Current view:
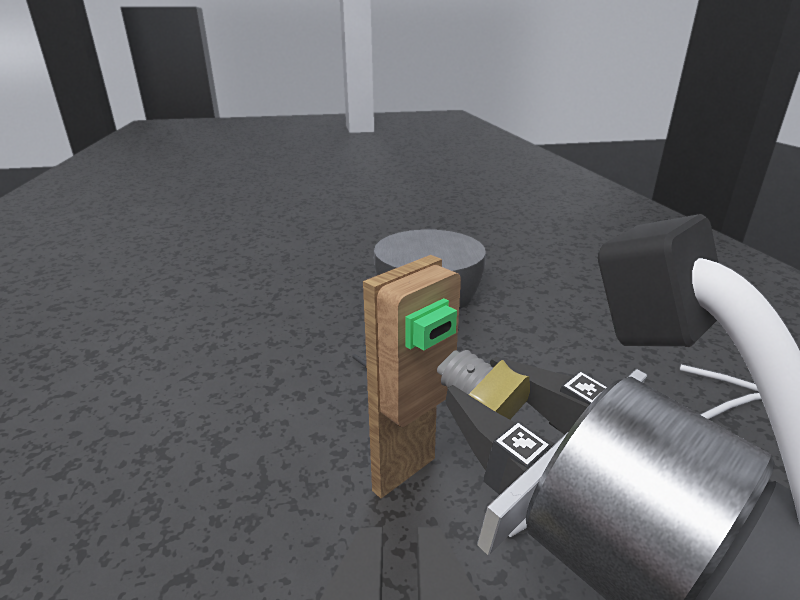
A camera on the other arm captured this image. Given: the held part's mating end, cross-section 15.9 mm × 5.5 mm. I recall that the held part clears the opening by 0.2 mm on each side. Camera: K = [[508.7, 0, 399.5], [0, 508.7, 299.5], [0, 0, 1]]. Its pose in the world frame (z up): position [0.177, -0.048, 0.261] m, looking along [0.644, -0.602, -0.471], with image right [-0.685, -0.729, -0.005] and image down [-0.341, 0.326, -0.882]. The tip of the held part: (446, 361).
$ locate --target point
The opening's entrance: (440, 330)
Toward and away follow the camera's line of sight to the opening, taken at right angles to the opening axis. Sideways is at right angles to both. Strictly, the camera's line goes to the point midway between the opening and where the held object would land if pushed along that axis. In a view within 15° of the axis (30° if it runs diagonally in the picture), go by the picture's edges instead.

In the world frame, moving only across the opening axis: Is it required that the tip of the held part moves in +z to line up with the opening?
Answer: Yes

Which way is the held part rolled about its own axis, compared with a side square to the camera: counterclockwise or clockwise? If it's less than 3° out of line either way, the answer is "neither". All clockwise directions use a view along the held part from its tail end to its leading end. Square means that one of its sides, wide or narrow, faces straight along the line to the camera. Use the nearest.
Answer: Clockwise

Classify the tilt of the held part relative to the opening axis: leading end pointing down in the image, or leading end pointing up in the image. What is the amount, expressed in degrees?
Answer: Up, 5°

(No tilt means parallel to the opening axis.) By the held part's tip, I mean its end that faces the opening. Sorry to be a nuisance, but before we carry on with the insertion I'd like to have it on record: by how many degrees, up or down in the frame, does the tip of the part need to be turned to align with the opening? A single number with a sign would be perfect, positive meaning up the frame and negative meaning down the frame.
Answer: -5°

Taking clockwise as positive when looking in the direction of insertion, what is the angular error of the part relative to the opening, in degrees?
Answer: -23°

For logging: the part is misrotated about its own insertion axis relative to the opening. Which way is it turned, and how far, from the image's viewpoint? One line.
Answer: counterclockwise 23 degrees

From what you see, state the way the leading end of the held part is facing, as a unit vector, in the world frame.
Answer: [0.99, 0.01, 0.12]

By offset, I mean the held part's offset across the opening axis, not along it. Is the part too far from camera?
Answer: Yes

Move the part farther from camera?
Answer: No

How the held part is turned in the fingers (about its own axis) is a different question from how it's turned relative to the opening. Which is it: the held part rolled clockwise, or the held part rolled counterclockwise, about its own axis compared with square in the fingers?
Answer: Counterclockwise

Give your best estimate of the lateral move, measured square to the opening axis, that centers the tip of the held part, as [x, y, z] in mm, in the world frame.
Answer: [0.0, 1.4, 17.8]

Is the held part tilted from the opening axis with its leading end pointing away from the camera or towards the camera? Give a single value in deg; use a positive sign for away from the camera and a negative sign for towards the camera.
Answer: -5

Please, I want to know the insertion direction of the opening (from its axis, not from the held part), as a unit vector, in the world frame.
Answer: [1.00, 0.00, 0.00]
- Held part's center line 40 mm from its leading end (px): (509, 404)
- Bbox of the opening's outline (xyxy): [429, 321, 451, 339]
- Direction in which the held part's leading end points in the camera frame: [-0.68, -0.44, 0.58]
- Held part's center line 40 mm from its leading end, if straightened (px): (510, 397)
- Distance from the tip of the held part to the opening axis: 17.8 mm
